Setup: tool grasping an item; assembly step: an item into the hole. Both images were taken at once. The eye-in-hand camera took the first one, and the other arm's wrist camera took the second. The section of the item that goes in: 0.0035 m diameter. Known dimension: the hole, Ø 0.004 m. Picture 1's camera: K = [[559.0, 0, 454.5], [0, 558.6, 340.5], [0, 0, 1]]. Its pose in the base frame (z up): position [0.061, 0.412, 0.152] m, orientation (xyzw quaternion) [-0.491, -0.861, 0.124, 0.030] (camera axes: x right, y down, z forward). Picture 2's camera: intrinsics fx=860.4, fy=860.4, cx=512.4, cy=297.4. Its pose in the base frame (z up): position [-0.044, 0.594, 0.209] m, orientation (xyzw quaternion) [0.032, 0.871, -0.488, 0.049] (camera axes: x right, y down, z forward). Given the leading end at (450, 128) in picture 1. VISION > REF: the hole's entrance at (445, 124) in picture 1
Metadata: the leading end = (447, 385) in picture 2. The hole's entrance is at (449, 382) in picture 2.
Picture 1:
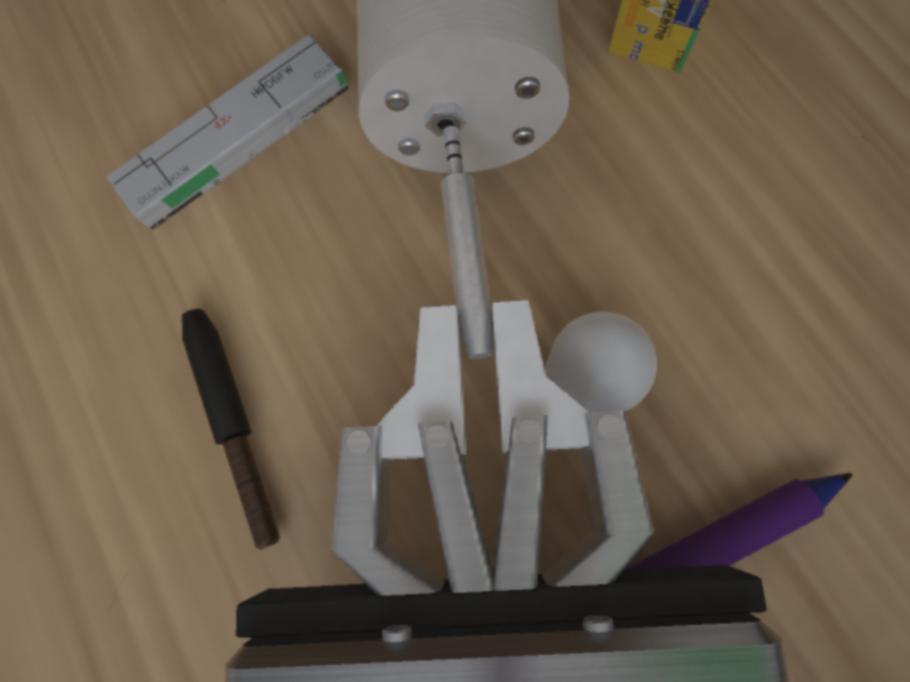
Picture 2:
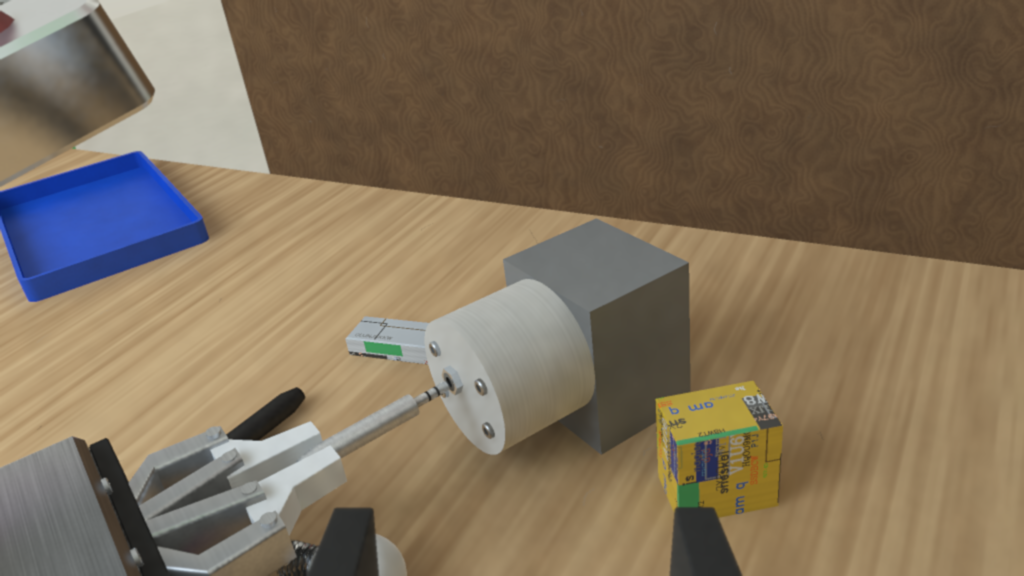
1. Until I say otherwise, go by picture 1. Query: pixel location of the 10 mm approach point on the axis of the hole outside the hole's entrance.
(447, 162)
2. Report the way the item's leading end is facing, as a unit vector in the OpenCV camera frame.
[-0.12, -0.96, 0.24]
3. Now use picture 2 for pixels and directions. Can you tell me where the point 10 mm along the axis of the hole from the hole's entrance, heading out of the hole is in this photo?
(423, 394)
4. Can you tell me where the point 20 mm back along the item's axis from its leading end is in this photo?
(397, 413)
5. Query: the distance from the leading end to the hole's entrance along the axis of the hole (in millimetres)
1.2 mm
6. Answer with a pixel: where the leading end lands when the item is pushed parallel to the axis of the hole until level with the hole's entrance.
(450, 383)
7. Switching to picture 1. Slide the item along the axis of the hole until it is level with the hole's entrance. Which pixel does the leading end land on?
(450, 124)
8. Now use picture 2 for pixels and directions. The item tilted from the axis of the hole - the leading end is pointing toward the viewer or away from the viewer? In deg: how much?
Away, 2 deg
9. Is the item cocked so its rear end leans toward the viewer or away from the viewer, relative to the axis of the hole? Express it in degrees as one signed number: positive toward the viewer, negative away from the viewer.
2
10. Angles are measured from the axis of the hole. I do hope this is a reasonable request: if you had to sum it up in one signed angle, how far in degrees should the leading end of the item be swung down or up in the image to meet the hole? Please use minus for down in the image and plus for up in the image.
-2°
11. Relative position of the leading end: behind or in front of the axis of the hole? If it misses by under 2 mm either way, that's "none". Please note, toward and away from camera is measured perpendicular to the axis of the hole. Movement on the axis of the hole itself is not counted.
none
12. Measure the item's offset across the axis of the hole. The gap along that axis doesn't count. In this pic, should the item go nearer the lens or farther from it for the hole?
Farther
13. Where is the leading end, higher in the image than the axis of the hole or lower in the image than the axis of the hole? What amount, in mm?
Lower, 0.7 mm
